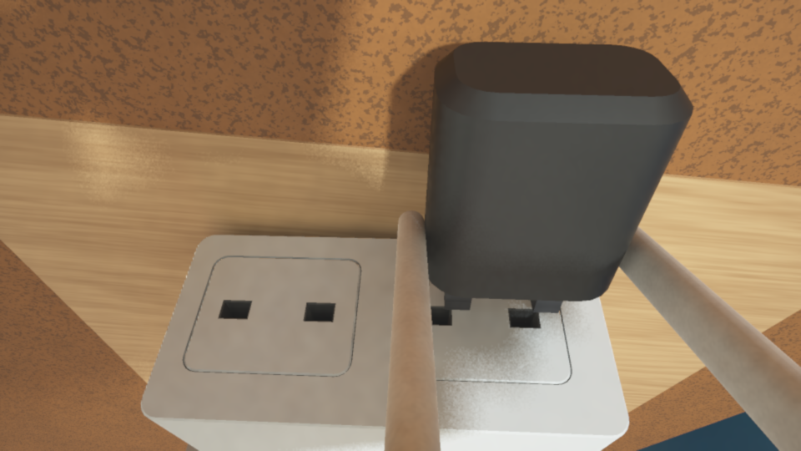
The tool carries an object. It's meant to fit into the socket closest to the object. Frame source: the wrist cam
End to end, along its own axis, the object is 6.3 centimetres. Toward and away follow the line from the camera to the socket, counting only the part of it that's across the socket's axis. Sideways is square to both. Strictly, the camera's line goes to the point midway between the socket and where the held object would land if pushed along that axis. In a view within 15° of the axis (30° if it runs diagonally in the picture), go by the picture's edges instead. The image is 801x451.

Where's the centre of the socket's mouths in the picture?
[480, 316]
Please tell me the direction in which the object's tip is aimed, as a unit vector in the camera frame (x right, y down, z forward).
[-0.01, 0.74, 0.67]
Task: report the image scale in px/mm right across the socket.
4.0
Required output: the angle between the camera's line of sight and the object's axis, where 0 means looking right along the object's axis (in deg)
40°
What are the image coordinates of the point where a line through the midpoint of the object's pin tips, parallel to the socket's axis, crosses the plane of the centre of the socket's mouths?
[499, 309]
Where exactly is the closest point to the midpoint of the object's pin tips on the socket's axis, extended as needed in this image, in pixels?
[481, 313]
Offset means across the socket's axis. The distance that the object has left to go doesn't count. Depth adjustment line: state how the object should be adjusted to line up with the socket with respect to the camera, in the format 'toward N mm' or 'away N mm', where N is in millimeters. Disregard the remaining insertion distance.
toward 3.8 mm
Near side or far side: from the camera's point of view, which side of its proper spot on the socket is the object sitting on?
Far side
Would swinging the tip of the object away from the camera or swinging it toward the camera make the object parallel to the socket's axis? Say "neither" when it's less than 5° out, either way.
away
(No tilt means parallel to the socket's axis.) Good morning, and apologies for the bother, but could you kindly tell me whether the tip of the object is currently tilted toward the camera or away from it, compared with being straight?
Toward
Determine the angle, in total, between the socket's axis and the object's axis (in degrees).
11°
